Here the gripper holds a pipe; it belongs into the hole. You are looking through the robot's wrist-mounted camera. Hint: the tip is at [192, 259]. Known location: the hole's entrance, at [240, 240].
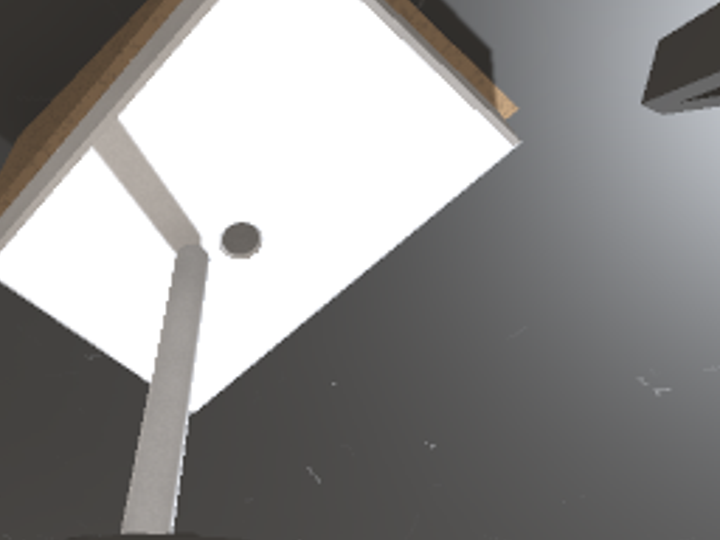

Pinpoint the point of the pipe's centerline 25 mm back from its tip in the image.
[181, 325]

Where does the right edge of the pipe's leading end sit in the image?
[210, 258]

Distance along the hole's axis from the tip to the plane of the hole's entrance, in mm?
3.0 mm

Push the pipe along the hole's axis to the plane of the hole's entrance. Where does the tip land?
[192, 252]

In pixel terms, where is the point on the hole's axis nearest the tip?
[241, 247]

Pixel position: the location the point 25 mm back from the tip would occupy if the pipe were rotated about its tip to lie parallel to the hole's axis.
[195, 325]

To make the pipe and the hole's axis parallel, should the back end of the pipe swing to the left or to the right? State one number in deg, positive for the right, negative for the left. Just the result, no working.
+6

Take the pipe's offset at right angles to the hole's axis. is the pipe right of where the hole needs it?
no

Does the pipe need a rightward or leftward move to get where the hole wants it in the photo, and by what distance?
Rightward, 10.7 mm

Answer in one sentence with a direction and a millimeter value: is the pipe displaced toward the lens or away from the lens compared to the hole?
It is displaced 1.7 mm away from the lens.

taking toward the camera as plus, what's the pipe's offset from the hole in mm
-1.7 mm
